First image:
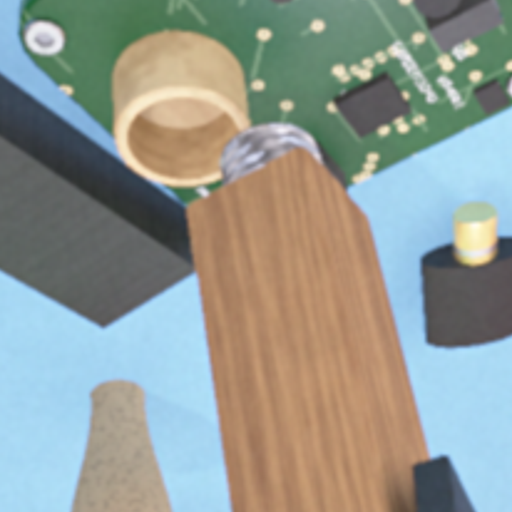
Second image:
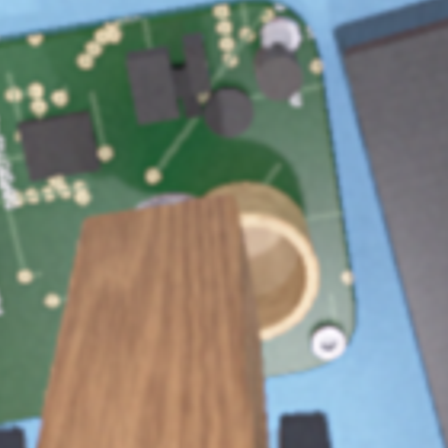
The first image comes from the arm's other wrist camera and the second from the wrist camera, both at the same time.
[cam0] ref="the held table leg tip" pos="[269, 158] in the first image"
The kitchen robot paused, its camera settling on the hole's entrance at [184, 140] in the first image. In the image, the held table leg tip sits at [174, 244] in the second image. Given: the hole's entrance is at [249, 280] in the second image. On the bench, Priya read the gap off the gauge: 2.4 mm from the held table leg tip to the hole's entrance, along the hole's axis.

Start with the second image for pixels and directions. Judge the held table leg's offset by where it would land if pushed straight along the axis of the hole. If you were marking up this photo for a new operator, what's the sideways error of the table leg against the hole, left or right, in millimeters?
Left, 10 mm
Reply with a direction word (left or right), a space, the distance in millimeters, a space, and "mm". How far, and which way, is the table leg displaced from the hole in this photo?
left 10 mm
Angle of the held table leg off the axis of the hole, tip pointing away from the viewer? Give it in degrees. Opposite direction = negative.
2
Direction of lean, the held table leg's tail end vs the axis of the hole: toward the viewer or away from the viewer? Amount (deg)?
Toward, 2°
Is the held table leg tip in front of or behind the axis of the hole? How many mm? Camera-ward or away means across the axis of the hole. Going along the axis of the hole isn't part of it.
In front, 8 mm
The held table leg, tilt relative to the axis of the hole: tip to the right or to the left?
Right
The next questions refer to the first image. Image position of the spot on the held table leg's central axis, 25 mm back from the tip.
[294, 279]
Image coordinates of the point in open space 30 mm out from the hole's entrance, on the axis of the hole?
[197, 288]
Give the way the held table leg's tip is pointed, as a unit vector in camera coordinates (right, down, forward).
[-0.25, -0.81, 0.54]
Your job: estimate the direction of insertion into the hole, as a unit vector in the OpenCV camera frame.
[-0.21, -0.80, 0.56]
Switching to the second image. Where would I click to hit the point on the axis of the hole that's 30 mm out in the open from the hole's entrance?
[264, 377]
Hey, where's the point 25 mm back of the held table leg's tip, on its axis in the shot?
[171, 316]
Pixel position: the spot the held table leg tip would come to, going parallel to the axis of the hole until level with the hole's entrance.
[174, 237]
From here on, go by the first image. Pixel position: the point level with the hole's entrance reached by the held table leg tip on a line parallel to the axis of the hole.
[267, 147]
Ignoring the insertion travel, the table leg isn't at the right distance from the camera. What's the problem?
It's too far from the camera.
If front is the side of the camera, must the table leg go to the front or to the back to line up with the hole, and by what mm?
To the front, 3 mm.
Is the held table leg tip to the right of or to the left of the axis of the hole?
Right
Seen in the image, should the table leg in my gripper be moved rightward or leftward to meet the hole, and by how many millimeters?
Leftward, 13 mm
